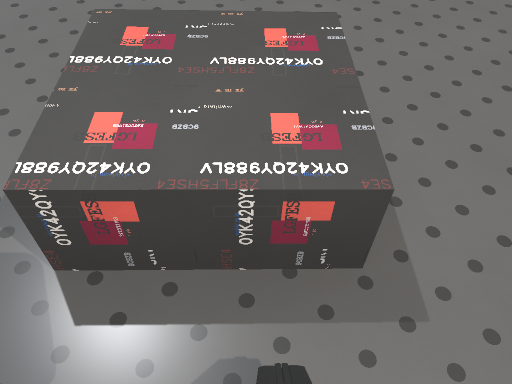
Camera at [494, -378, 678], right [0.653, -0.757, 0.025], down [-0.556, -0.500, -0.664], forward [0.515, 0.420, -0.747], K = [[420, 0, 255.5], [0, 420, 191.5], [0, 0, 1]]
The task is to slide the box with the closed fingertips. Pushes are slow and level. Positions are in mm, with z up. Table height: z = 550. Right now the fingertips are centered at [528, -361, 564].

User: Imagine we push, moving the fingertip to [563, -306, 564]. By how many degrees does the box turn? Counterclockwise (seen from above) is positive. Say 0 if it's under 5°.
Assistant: 0

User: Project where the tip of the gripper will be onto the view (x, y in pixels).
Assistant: [221, 194]

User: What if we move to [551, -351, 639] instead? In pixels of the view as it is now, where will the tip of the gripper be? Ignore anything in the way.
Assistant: [347, 73]

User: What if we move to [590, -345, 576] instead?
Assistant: [363, 184]
